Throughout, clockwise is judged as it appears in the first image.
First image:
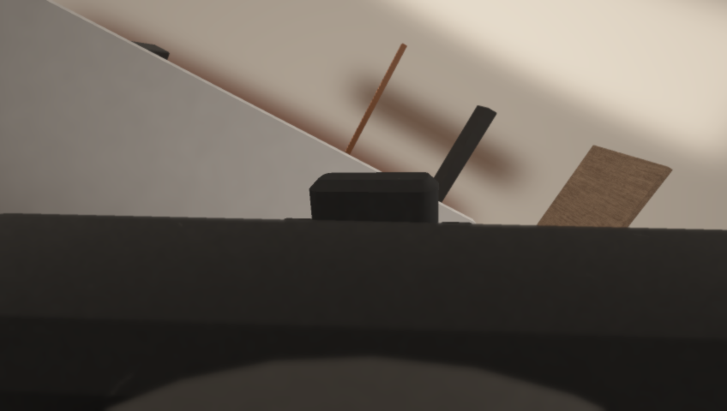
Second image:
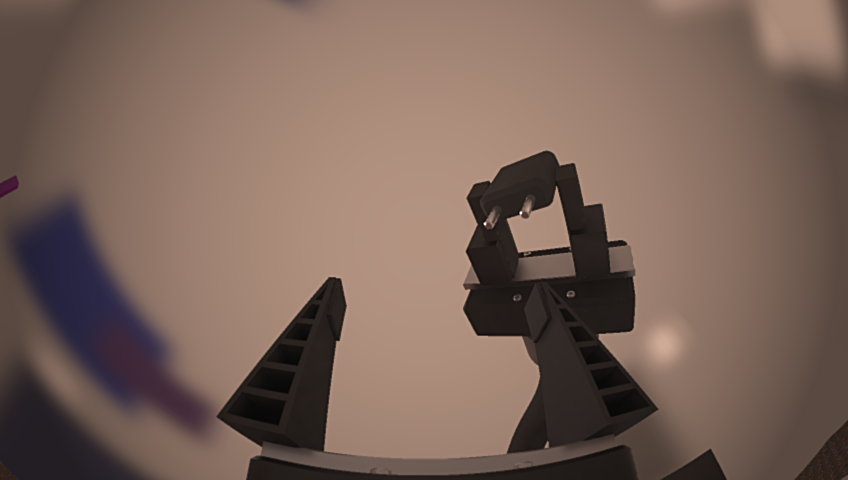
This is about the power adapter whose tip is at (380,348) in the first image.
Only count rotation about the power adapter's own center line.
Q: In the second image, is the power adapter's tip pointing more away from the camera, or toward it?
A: toward
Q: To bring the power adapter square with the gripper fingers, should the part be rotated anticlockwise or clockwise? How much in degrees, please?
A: anticlockwise, 9.4°
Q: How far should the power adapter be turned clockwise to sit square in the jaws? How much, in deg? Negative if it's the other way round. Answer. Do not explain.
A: -9.4
